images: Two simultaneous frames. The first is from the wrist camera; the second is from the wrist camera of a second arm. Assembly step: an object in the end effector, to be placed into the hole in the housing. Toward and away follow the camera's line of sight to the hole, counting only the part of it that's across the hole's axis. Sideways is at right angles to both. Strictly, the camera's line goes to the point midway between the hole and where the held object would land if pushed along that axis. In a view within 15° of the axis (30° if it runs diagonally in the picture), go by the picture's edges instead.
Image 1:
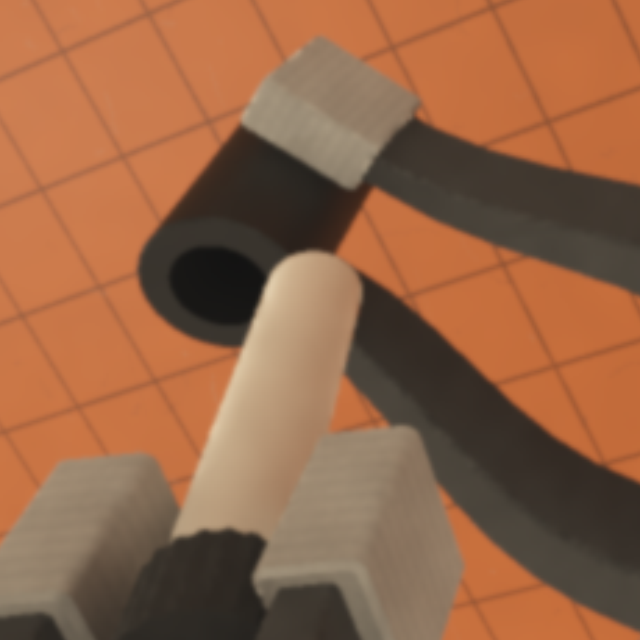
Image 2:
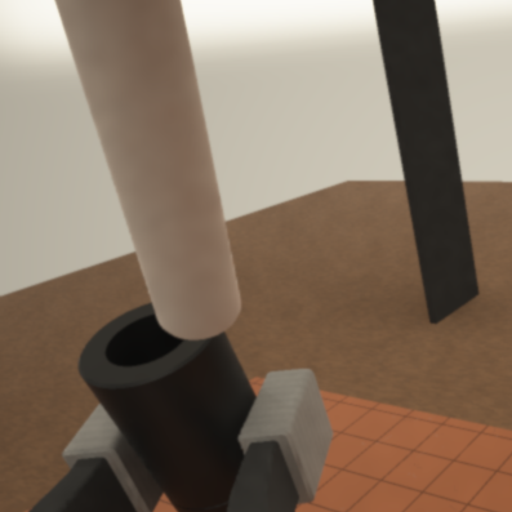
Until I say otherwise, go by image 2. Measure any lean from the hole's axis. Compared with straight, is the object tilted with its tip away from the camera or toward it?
It's tilted with its tip away from the camera.
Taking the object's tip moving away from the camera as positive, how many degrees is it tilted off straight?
11°
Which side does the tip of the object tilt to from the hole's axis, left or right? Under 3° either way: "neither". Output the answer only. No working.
Left
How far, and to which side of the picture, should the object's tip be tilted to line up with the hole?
7° to the right
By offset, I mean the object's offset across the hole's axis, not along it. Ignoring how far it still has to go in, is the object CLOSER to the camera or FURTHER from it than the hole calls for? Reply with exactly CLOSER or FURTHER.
CLOSER
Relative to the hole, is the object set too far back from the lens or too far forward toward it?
Too far forward toward the lens, 15 mm.
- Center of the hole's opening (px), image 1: (220, 286)
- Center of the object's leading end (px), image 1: (316, 287)
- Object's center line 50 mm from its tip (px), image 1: (229, 566)
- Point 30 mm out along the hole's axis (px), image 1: (106, 455)
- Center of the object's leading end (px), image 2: (201, 314)
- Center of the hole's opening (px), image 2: (148, 338)
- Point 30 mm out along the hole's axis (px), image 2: (38, 152)
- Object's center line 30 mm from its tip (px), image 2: (145, 97)
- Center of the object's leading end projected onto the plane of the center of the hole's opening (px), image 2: (231, 372)
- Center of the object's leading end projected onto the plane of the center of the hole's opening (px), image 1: (345, 236)
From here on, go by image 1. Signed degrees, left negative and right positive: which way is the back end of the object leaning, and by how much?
+5°
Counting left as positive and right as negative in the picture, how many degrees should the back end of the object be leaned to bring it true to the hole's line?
5°
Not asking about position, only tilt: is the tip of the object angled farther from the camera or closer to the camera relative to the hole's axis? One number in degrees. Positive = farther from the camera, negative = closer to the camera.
13
